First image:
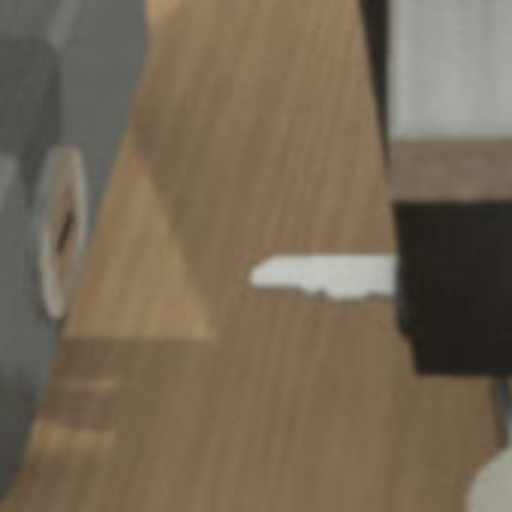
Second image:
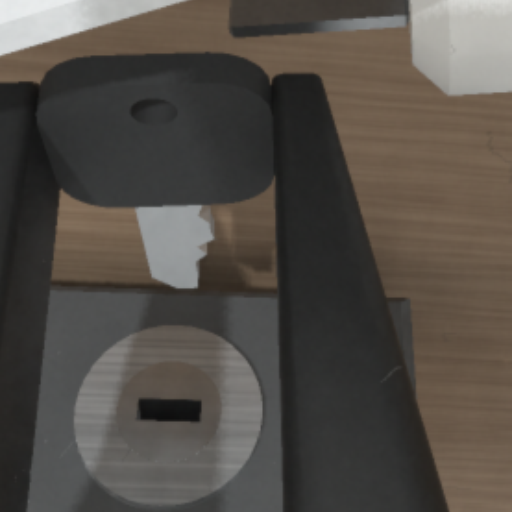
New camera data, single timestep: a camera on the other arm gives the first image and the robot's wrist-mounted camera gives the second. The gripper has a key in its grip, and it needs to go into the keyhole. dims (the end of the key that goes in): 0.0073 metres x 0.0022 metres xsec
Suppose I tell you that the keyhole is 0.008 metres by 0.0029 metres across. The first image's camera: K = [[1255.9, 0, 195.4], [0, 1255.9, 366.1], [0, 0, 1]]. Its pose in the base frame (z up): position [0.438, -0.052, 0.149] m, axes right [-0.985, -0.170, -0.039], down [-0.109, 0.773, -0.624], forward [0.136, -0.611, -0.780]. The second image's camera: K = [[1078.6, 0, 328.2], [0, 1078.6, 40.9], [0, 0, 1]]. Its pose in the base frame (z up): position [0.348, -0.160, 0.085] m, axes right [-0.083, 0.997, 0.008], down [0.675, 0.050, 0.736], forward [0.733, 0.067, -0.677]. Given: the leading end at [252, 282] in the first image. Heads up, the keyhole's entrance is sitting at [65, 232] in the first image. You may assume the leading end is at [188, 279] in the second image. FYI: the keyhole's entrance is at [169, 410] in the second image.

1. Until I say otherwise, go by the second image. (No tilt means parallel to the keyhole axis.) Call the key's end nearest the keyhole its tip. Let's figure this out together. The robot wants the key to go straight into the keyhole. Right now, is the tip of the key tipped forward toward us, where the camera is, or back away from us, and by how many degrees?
Back away from us, 4 degrees.
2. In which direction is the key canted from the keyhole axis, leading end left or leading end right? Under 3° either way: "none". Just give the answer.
Right
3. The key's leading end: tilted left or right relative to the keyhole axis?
Right
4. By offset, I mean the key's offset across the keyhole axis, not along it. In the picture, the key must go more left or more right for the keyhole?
More left
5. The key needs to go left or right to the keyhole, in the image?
Left
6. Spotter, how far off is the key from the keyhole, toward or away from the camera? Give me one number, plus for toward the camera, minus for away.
-3.2 mm
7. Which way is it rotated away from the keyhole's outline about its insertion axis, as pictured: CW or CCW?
CCW
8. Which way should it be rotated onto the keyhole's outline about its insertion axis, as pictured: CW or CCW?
CW
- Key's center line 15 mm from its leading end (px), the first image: [363, 282]
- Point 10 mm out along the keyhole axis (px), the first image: [136, 239]
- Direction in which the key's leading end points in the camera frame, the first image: [-0.99, -0.01, 0.16]
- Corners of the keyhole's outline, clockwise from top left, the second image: [138, 398], [201, 400], [200, 422], [136, 420]
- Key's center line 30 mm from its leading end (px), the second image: [160, 130]
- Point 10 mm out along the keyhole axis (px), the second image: [167, 374]
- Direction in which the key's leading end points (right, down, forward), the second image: [-0.02, 0.62, 0.79]
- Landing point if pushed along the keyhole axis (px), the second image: [190, 384]
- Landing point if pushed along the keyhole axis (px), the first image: [64, 263]
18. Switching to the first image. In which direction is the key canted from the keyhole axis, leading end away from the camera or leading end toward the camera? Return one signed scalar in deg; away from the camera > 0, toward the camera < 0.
+1
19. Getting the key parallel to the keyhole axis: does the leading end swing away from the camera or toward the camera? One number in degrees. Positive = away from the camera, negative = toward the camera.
-1
